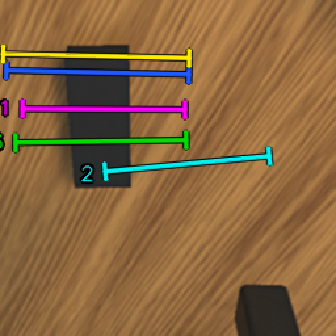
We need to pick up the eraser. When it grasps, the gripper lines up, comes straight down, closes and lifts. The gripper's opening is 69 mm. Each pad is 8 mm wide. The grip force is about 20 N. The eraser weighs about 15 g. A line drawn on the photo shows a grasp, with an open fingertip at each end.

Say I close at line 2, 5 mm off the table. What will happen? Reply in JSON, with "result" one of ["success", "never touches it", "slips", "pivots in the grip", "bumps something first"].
{"result": "bumps something first"}
